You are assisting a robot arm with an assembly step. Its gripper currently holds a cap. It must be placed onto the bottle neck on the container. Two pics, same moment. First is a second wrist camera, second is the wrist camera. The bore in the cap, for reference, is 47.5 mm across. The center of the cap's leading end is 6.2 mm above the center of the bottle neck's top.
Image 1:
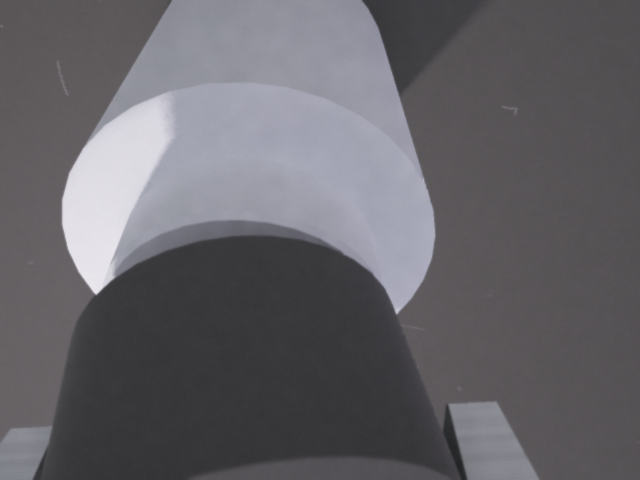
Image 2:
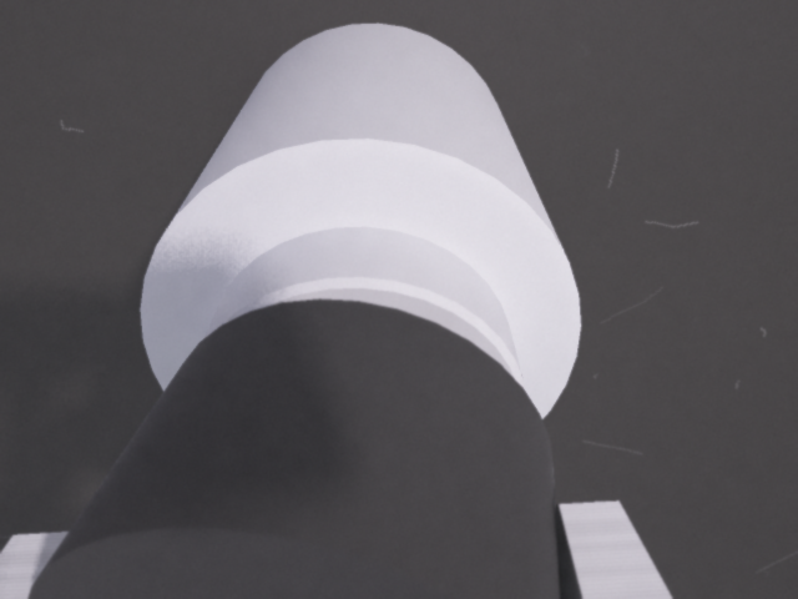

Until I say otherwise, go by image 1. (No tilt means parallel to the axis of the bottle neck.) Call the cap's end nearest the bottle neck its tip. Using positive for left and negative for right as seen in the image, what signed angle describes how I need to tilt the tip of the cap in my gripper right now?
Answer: -9°
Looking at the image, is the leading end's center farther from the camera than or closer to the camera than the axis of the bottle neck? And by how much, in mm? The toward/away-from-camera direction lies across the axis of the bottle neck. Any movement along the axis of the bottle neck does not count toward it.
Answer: 0.1 mm farther
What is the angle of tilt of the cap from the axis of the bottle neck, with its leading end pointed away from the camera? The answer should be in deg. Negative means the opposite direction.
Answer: 2
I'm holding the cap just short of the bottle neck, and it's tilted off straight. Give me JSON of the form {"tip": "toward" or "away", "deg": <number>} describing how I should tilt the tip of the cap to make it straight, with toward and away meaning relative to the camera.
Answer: {"tip": "toward", "deg": 2}
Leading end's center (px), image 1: [242, 355]
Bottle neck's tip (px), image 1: [245, 324]
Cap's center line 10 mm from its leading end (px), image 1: [247, 410]
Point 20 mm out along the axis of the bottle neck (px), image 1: [233, 436]
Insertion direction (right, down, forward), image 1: [-0.02, -0.66, 0.75]
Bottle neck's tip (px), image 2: [357, 425]
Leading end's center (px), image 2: [355, 458]
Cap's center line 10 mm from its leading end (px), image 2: [338, 521]
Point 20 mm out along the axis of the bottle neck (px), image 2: [350, 551]
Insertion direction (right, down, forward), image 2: [-0.01, -0.55, 0.84]
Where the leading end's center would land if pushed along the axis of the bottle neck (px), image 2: [357, 424]
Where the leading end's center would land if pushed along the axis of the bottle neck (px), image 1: [245, 324]
